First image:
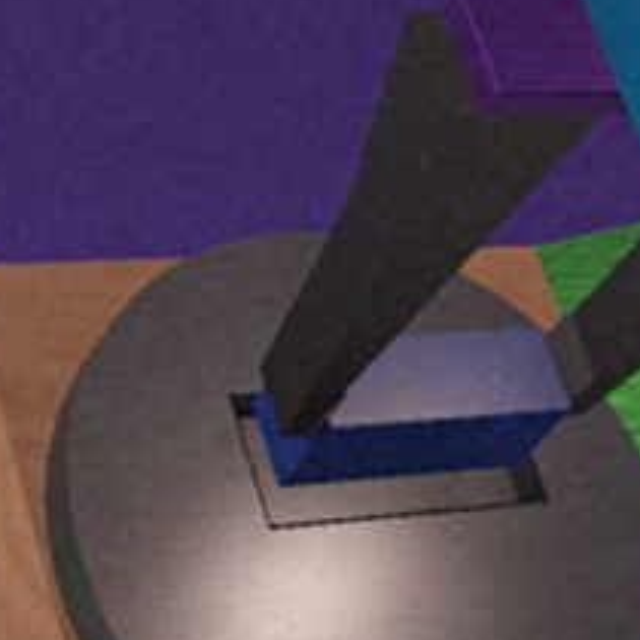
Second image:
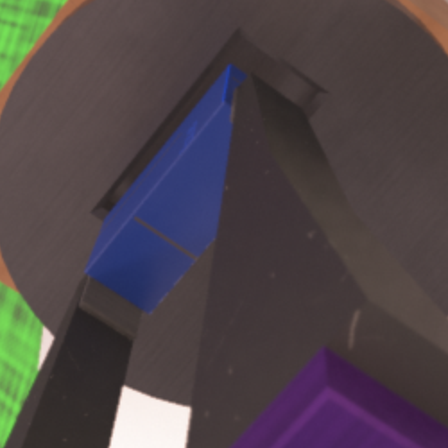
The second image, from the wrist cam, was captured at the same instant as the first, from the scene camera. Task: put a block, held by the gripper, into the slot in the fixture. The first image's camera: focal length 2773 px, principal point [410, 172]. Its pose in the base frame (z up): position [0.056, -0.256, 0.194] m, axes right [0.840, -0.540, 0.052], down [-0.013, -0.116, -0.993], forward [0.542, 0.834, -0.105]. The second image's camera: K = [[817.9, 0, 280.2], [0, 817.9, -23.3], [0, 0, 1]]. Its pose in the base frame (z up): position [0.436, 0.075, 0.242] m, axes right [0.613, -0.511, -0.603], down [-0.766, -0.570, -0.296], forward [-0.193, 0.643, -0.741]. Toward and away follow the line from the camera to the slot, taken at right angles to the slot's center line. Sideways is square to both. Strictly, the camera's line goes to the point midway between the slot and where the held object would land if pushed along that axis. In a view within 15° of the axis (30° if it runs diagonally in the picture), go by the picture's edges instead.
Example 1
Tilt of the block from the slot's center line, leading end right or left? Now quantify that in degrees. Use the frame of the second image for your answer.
1° right
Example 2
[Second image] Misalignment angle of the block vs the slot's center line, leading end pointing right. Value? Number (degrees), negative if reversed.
1
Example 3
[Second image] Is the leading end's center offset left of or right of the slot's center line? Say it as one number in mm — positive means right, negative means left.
-2.7
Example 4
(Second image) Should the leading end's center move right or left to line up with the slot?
Right
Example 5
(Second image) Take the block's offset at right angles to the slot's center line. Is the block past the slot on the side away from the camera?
Yes
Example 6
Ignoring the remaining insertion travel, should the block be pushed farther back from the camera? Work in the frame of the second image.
No.
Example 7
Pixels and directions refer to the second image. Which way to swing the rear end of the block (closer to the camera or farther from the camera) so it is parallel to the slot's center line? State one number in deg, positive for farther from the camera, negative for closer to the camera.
0
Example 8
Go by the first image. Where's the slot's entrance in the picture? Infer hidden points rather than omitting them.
[392, 449]
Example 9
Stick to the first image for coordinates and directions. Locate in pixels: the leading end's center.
[385, 435]
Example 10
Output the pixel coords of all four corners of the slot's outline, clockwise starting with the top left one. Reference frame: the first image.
[238, 402], [499, 385], [539, 495], [275, 520]
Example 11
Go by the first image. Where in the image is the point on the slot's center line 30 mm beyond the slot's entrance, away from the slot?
[462, 374]
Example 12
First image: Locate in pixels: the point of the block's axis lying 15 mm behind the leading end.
[419, 397]
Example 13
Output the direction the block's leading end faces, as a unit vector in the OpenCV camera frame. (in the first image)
[-0.44, 0.55, 0.71]
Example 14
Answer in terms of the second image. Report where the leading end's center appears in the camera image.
[196, 162]
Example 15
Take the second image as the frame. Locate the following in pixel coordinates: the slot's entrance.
[208, 154]
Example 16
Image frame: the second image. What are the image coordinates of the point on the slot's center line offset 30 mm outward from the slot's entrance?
[197, 216]
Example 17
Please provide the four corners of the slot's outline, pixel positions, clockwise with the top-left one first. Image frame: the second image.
[240, 37], [319, 95], [178, 263], [100, 211]
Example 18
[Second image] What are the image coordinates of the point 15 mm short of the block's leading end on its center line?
[189, 192]
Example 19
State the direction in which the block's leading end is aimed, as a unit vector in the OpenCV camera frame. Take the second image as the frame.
[0.00, -0.25, 0.97]
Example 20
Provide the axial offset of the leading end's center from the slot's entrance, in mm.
3.0
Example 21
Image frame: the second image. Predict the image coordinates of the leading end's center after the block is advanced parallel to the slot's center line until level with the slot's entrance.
[197, 157]
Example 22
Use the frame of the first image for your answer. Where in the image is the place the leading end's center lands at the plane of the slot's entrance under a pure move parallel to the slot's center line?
[378, 442]
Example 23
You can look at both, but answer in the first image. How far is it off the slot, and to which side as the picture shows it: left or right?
2.8 mm to the left
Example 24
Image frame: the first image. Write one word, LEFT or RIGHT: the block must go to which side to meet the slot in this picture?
RIGHT
